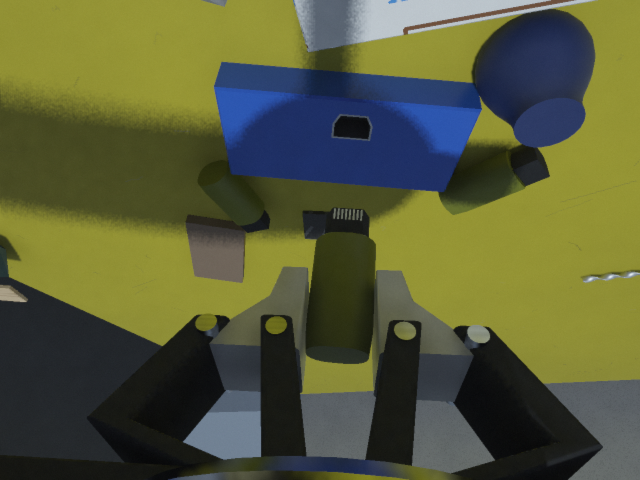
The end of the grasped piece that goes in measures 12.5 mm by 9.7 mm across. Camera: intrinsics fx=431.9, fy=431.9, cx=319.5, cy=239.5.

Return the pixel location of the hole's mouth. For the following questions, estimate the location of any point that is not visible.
(352, 127)
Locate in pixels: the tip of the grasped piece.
(348, 217)
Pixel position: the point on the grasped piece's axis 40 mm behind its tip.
(337, 352)
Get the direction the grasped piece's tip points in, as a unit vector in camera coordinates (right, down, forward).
[0.10, -0.85, 0.51]
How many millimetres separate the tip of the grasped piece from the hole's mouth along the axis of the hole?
42.4 mm
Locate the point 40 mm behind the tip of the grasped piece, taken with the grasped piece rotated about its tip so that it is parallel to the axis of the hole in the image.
(341, 351)
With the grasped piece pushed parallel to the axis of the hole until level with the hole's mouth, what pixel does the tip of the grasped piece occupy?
(352, 117)
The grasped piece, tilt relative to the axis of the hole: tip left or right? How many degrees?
right, 1°
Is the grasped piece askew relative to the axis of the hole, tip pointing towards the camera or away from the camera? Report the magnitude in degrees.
towards, 1°
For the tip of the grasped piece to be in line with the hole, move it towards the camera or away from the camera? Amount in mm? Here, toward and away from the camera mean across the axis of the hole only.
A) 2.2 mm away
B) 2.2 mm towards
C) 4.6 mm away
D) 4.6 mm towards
C
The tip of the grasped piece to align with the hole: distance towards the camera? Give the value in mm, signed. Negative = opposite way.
-4.6
